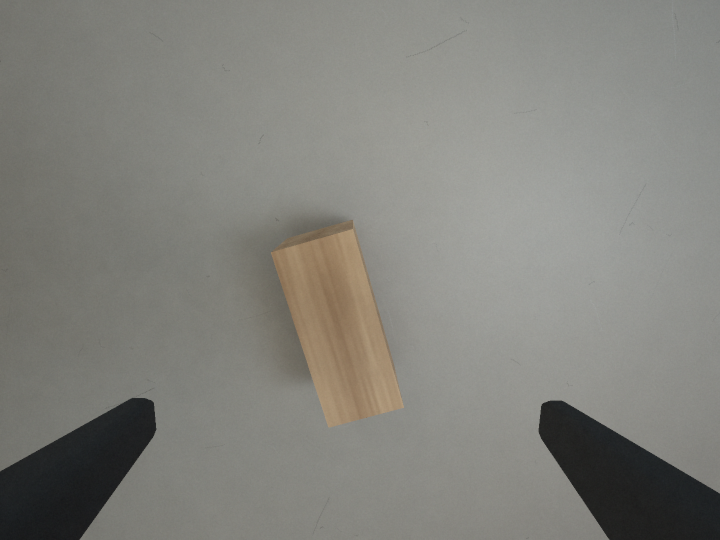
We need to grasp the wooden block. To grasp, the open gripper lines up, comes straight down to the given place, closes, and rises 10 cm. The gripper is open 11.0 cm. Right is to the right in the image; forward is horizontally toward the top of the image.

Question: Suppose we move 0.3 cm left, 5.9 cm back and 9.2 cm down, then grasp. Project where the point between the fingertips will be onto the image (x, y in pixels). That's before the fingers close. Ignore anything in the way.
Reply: (344, 423)

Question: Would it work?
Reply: No

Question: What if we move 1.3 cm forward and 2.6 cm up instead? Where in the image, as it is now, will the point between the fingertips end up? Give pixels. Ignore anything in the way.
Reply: (348, 426)

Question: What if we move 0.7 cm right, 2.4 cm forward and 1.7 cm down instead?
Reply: (370, 318)

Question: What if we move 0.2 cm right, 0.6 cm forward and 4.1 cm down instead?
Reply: (356, 344)

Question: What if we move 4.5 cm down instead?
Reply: (350, 354)

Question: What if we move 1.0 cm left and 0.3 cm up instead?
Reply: (314, 424)

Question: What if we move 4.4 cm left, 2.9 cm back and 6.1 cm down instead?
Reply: (249, 402)

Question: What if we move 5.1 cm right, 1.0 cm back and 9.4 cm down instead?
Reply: (450, 335)

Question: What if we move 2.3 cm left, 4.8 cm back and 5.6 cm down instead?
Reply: (299, 448)
